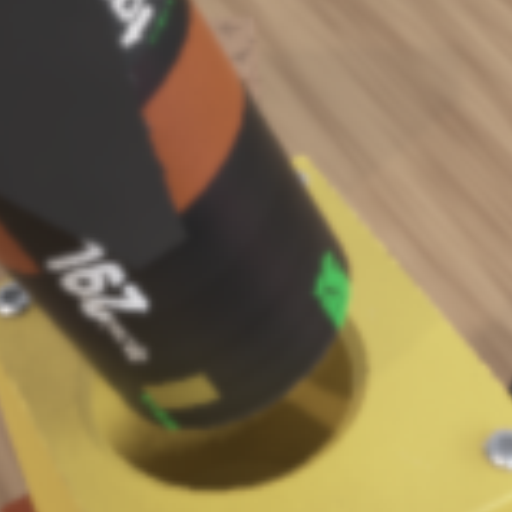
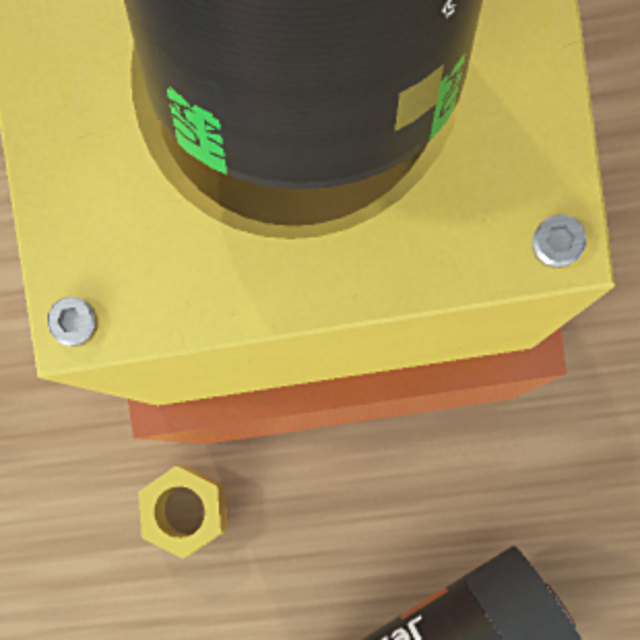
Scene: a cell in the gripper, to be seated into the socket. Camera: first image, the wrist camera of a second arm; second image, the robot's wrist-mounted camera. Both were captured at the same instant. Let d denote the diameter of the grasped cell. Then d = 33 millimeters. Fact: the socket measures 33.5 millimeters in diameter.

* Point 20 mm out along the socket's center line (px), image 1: (205, 259)
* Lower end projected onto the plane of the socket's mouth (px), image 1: (232, 357)
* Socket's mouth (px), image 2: (295, 68)
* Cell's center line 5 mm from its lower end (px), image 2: (303, 14)
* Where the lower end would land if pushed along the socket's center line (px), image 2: (310, 88)
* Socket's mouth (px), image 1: (220, 372)
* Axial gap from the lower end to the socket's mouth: 7.6 mm
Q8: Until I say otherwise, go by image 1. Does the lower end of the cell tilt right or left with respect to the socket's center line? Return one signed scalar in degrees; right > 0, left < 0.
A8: +21
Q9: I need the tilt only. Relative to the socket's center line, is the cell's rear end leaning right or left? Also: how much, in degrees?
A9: 21° left
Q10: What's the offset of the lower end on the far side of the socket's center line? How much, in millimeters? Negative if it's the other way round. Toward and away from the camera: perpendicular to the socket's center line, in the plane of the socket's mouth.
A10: +2.2
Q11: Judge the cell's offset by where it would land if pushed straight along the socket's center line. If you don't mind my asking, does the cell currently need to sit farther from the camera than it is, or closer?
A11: closer
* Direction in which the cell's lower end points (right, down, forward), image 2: [0.02, 0.31, 0.95]
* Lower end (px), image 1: (227, 316)
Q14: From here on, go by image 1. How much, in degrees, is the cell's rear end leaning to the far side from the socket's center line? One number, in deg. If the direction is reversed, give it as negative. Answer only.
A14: 0
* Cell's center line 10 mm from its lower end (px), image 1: (191, 267)
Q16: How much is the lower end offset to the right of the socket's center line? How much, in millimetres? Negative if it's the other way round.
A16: +1.8
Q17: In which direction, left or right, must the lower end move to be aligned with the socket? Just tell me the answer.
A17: Left
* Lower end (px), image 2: (304, 55)
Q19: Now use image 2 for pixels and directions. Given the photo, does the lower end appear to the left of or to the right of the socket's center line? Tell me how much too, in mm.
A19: 1.2 mm right
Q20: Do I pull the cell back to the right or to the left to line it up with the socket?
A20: left
